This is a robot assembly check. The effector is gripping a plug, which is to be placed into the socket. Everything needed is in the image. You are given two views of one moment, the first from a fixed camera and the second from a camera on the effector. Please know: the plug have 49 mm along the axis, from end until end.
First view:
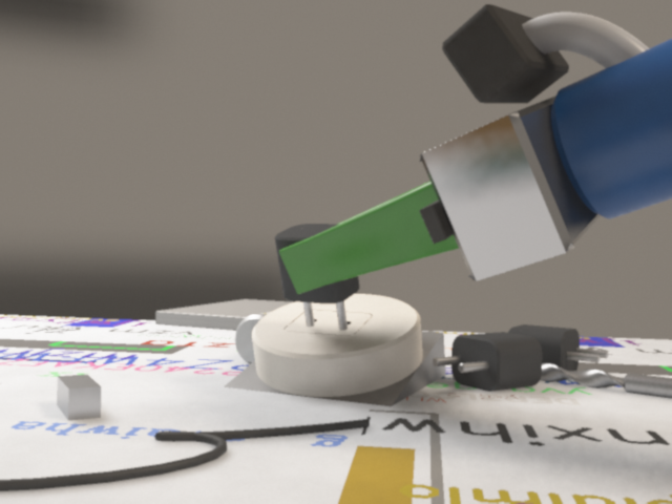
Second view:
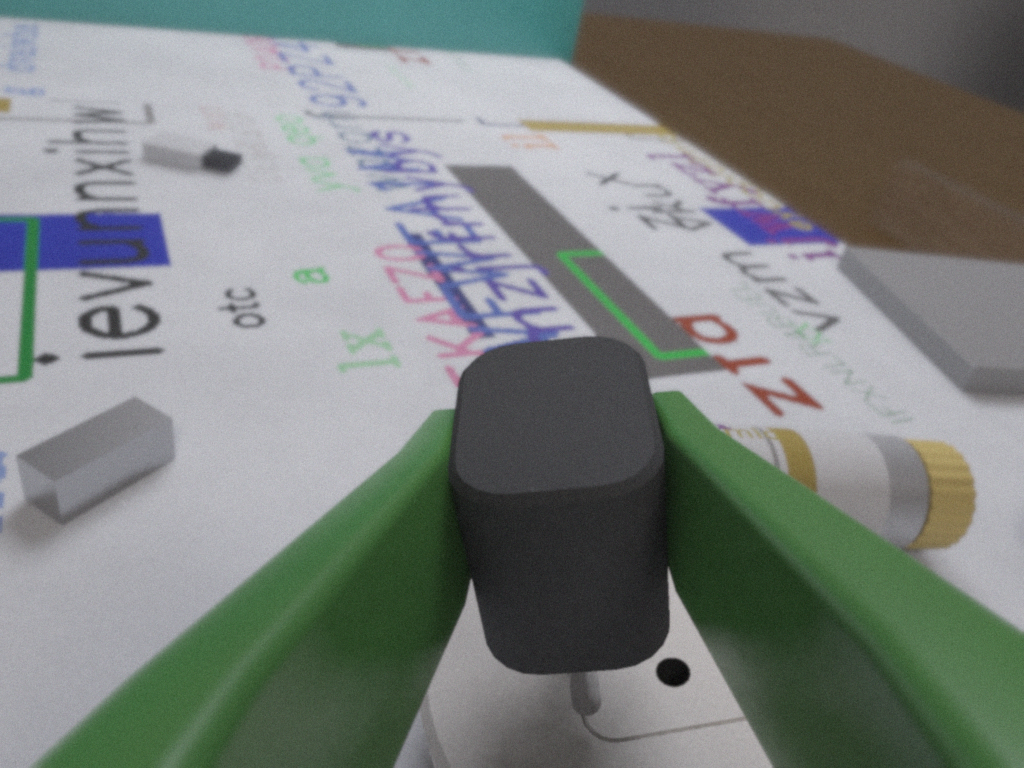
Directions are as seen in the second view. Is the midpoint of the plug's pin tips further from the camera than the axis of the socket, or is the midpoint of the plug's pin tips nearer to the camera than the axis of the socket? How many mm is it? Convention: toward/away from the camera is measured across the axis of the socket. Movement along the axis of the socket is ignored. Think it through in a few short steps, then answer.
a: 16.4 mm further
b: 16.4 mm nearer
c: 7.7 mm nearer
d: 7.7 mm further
The second view: leading end at [583, 653], socket at [657, 623]
The first view: leading end at [326, 327], socket at [328, 321]
Let g be the gap along the axis, d the offset away from the second view's camera, and s the offset to the right in the second view
s ≈ -12.4 mm
In the second view it looks -5.0 mm out along the axis: 0.61 g + 0.79 d + 0.05 s = -5.0
In the first view it looks -2.6 mm out along the axis: 0.93 g + 0.21 d + 0.29 s = -2.6
Solving: g = 2.8 mm, d = -7.7 mm
Answer: c
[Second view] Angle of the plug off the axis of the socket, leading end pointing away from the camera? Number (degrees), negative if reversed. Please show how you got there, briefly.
If it were straight, the plug would be seen about 36° from end-on
It's seen about 38° from end-on
Its rear end leans 38 - 36 = 2° further from the camera, so its leading end points nearer to the camera
Answer: -2
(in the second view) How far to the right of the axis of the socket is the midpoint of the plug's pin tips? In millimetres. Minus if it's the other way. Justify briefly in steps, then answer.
Leading end at [583, 653], socket at [657, 623]
Gap along the axis ≈ 2.8 mm
Pushed straight in, it lands at [584, 663]
Its miss has a component of 75.2 px to the left
Scale that way ≈ 6.08 px/mm
Offset = 75.2 / 6.08 = 12.4 mm
Answer: -12.4
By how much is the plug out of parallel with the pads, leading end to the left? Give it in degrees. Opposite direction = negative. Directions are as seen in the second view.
-1
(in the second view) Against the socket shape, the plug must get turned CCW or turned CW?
CCW
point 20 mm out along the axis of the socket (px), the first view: [325, 284]
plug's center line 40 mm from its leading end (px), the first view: [315, 249]
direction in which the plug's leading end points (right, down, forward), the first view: [0.13, 0.95, 0.27]
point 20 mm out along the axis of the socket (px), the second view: [656, 541]
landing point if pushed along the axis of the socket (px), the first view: [327, 332]
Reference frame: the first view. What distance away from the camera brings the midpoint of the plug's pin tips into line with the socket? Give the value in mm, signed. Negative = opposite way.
14.5
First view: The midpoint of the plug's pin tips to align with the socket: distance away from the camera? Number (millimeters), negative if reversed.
14.5
